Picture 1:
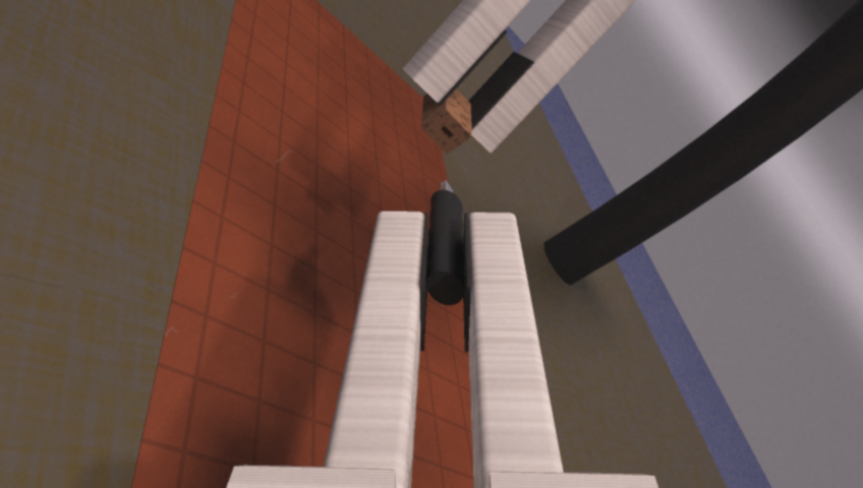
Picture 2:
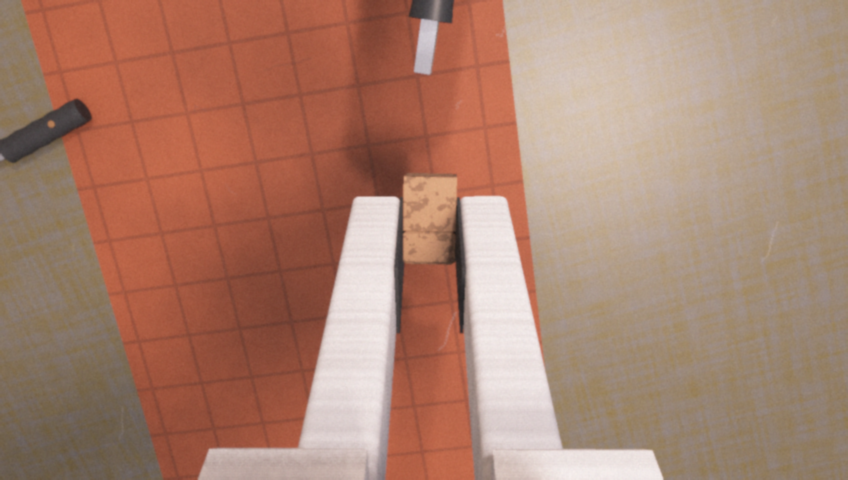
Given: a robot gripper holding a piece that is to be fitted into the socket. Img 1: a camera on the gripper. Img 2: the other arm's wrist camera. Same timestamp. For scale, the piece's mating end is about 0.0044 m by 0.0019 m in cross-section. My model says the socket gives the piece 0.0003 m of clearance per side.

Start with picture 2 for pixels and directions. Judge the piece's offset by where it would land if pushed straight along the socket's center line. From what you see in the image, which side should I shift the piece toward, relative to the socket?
The right
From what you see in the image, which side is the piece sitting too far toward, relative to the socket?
The left
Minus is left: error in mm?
-2.7 mm
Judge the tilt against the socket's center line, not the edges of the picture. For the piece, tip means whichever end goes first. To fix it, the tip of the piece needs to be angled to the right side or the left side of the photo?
It needs to be angled to the right side.
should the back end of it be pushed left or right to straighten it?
left
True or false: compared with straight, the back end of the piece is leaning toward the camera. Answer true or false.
true
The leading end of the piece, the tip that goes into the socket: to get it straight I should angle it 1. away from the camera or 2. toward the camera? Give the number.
2
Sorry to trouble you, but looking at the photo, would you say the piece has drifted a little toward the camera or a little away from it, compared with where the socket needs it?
away
